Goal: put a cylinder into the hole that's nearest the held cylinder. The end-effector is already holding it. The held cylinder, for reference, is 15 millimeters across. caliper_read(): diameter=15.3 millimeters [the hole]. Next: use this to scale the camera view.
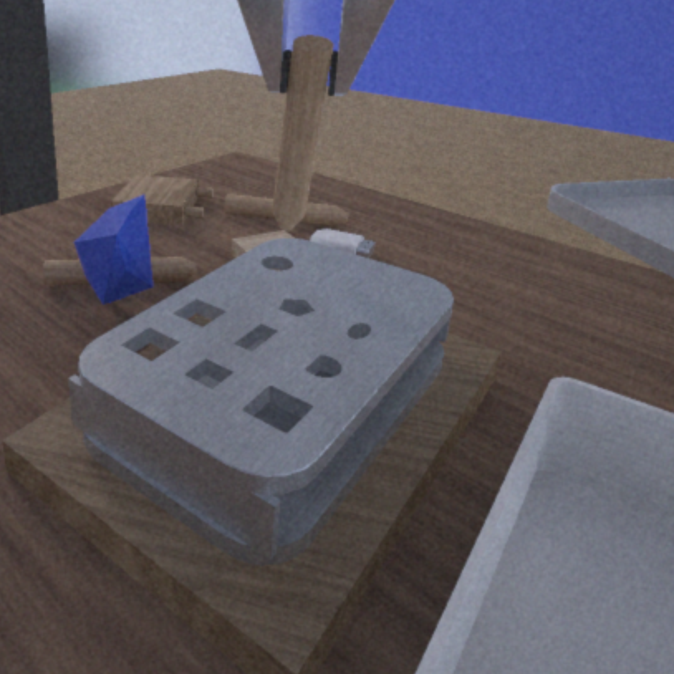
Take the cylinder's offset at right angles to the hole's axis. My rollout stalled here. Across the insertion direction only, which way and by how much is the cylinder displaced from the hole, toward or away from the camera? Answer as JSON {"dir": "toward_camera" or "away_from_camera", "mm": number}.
{"dir": "away_from_camera", "mm": 4.2}

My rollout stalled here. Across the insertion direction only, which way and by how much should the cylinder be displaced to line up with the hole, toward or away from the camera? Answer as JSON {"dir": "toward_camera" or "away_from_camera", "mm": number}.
{"dir": "toward_camera", "mm": 4.2}

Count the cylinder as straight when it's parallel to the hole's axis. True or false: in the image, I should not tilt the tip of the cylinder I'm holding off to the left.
True

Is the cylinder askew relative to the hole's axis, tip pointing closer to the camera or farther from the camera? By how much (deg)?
18° farther

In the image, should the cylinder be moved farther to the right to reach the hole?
No

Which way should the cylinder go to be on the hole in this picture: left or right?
left
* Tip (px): (286, 226)
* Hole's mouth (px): (276, 263)
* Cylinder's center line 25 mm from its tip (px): (292, 183)
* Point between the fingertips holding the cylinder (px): (307, 92)
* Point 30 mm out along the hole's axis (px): (280, 203)
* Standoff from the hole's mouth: 17.3 mm
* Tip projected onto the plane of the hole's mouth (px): (284, 259)
